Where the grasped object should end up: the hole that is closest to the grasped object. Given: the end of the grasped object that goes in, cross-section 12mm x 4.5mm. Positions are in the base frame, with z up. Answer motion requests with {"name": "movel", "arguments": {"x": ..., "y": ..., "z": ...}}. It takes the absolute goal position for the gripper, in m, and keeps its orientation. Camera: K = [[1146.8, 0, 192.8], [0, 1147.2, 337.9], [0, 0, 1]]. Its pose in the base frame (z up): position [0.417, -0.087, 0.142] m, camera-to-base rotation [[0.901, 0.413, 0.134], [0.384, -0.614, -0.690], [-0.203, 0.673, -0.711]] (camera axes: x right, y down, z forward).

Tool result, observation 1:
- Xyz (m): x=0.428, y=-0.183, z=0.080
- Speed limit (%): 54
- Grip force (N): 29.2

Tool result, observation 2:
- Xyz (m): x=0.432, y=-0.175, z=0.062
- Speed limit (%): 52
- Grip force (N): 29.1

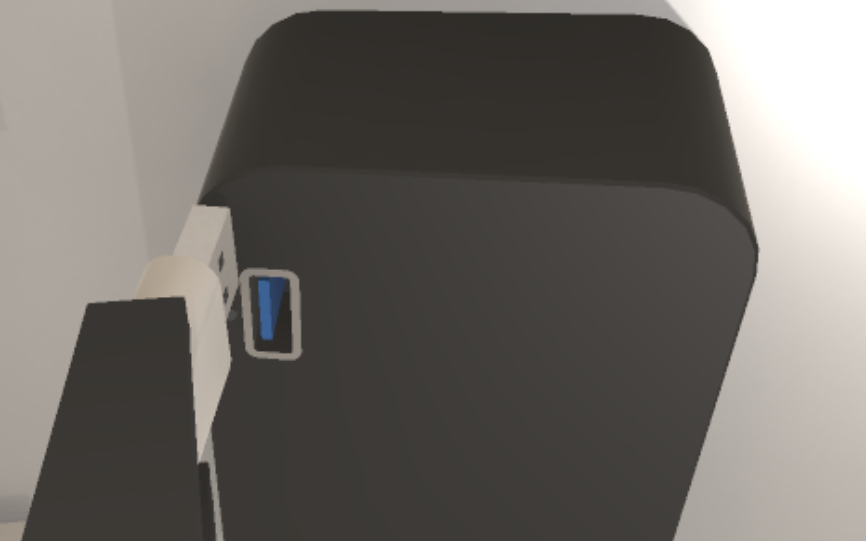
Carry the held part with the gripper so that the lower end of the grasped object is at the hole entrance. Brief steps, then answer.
Now at x=0.432, y=-0.175, z=0.062
Move by x=0.011, y=-0.007, z=-0.001
x: 0.432 + 0.011 = 0.443
y: -0.175 - 0.007 = -0.182
z: 0.062 - 0.001 = 0.061
Answer: {"name": "movel", "arguments": {"x": 0.443, "y": -0.182, "z": 0.061}}

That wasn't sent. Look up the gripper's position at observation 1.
x=0.428, y=-0.183, z=0.080

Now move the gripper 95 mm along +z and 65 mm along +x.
{"name": "movel", "arguments": {"x": 0.497, "y": -0.175, "z": 0.157}}
